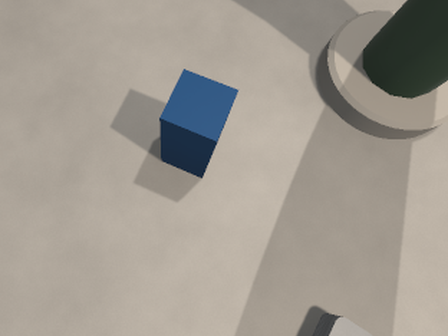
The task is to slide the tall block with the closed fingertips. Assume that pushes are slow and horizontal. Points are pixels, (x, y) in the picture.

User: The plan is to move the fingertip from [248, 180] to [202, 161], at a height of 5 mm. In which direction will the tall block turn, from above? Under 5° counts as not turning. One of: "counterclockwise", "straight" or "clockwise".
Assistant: clockwise
